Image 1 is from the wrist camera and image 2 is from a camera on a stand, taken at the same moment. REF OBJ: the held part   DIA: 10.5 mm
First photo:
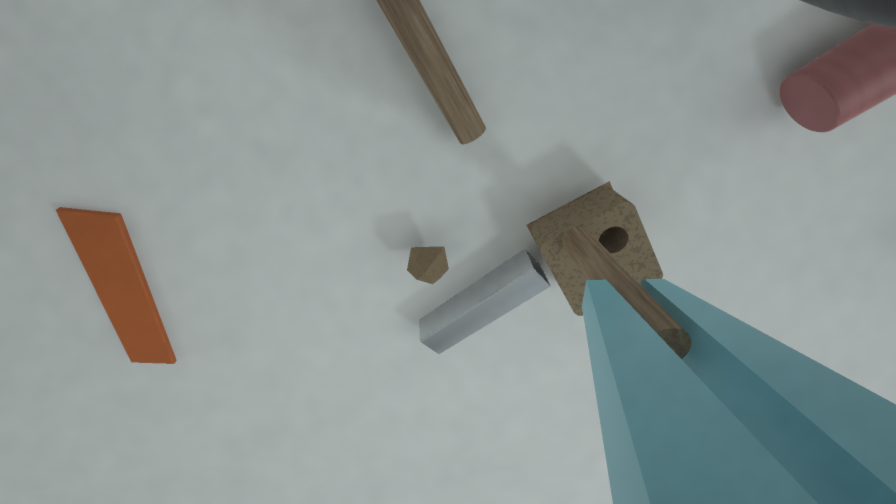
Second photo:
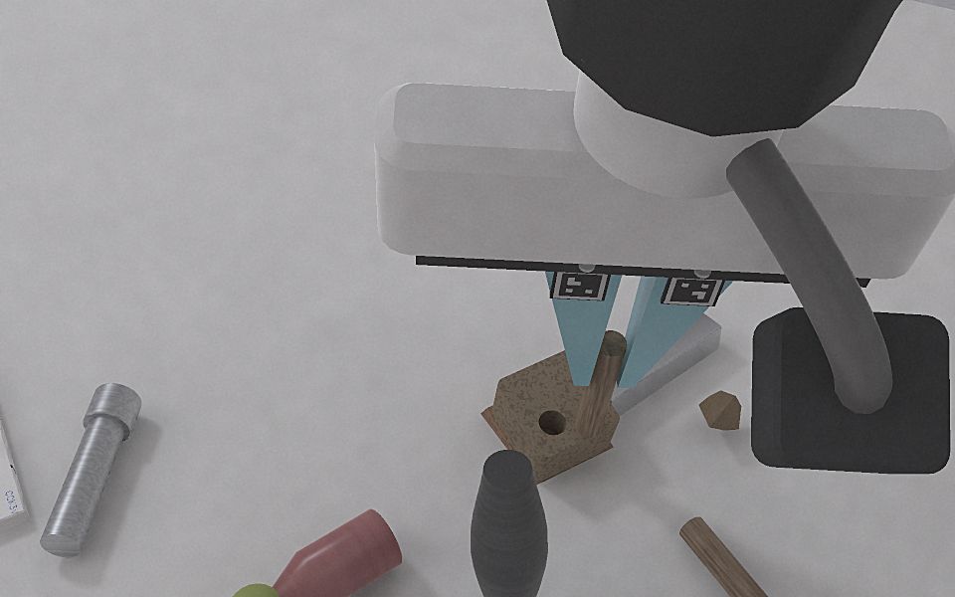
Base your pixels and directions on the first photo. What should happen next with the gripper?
Swing the held part's back end 2.6° left, pivoting on its tip. Move the held part 14 mm right. Then push it straight in.
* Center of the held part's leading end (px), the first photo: (576, 239)
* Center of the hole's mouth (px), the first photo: (613, 240)
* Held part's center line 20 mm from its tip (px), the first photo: (596, 263)
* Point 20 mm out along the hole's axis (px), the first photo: (636, 264)
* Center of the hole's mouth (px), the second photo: (552, 422)
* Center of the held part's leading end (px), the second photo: (588, 425)
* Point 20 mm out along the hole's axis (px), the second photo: (560, 398)
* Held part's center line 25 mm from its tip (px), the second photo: (597, 394)
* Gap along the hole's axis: 1 mm
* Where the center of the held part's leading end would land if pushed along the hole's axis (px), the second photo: (588, 426)
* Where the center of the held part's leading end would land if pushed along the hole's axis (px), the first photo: (575, 238)

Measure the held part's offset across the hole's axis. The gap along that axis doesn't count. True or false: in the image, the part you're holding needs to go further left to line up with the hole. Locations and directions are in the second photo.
True

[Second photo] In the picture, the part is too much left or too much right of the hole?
Too much right
